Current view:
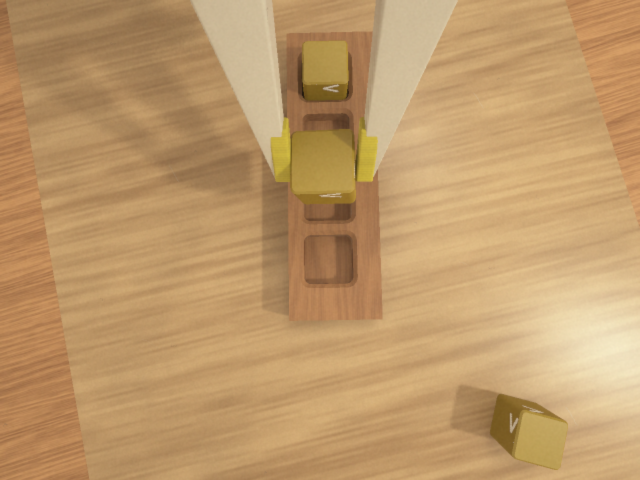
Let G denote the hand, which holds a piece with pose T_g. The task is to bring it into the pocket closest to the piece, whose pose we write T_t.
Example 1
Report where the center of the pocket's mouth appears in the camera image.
(327, 196)

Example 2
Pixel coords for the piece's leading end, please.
(328, 177)

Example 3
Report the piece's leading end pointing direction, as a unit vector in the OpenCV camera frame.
[0.11, 0.06, 0.99]

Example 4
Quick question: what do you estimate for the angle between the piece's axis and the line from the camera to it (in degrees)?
14.4

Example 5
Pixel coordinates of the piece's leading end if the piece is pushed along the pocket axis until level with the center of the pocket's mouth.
(327, 195)

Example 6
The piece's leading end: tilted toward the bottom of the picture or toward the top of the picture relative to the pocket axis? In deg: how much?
1.6° up

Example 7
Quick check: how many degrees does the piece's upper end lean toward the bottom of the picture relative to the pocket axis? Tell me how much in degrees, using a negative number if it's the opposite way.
1.6

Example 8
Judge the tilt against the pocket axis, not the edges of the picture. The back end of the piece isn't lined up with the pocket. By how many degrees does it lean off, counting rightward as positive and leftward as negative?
-5.9°

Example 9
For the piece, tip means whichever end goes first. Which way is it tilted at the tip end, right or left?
right
